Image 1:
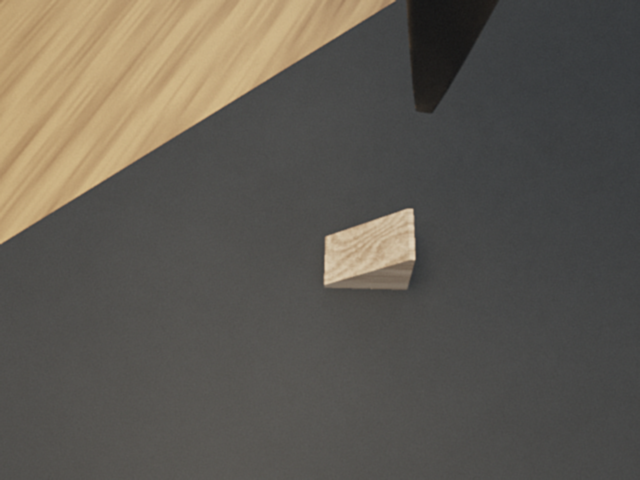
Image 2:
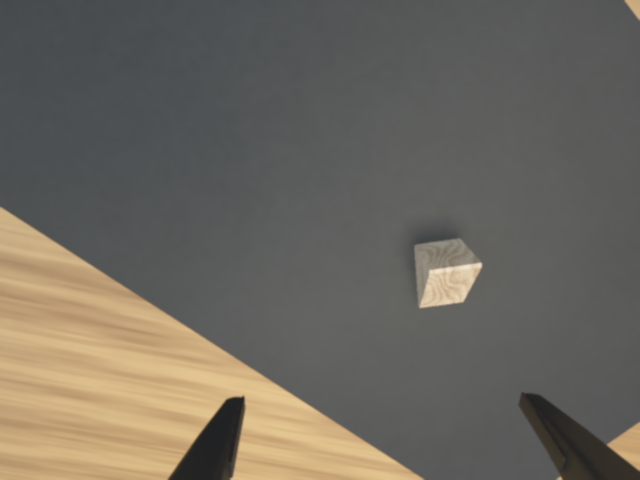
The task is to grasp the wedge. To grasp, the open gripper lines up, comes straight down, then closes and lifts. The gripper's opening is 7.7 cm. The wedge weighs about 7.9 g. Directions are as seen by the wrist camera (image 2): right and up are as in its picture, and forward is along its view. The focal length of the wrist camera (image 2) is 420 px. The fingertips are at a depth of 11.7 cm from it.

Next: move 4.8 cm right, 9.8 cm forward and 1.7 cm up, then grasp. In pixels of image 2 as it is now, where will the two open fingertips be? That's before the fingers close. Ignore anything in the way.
[374, 295] and [523, 294]

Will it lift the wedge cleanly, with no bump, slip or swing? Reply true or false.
true

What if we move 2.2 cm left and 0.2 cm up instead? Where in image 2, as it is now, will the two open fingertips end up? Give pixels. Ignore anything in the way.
[164, 393] and [440, 390]

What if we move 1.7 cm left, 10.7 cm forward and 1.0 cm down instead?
[249, 342] and [393, 341]

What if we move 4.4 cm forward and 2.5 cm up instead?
[265, 291] and [465, 290]

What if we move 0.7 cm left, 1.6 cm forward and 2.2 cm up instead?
[231, 312] and [472, 310]
